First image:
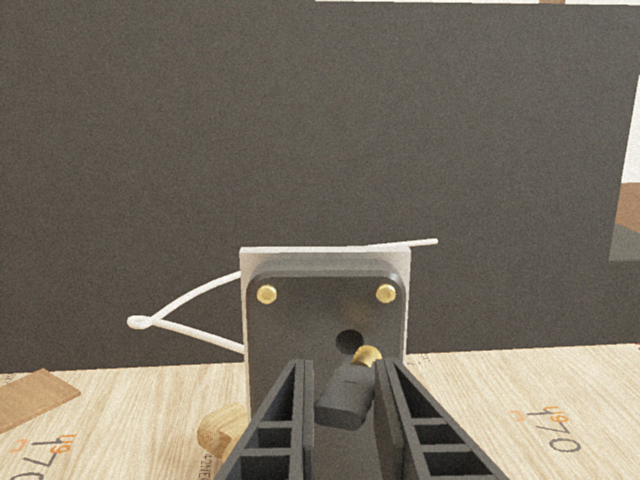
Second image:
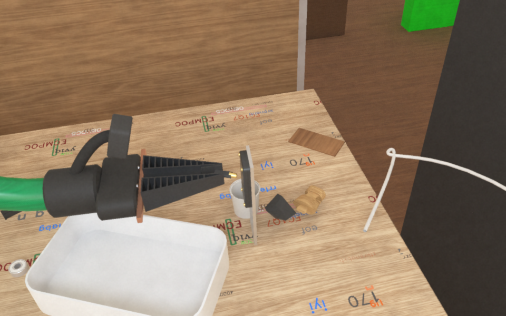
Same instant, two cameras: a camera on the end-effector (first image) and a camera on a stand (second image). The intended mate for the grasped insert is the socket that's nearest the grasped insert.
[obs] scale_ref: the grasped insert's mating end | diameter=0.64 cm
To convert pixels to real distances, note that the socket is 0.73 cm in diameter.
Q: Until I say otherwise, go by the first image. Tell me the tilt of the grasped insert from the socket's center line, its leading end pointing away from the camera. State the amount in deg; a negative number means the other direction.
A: 7

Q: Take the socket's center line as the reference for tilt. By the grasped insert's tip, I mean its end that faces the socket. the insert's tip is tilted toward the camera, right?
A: no

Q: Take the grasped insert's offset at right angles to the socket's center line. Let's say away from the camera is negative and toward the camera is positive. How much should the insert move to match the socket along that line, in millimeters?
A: +0.7 mm

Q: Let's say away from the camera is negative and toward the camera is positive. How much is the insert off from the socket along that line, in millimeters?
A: -0.7 mm

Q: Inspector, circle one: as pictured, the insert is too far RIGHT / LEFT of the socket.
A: Right

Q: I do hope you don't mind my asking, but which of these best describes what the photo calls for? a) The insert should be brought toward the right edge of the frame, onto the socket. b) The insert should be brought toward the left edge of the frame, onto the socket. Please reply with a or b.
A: b

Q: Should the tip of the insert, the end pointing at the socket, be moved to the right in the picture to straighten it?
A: No

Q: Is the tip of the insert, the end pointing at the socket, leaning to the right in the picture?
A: Yes
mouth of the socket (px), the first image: [349, 342]
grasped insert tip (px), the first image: [369, 356]
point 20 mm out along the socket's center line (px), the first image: [355, 385]
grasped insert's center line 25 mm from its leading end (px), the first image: [341, 408]
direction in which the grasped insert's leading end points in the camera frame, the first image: [0.30, -0.23, 0.93]
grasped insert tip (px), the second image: [236, 175]
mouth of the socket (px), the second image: [242, 173]
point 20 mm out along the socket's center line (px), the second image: [226, 174]
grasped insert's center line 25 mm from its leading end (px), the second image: [217, 172]
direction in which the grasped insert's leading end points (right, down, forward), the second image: [0.98, 0.15, -0.13]
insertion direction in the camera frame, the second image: [0.99, -0.12, 0.08]
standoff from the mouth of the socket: 7.2 mm
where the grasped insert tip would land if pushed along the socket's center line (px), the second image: [242, 175]
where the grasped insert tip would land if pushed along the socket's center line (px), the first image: [366, 342]
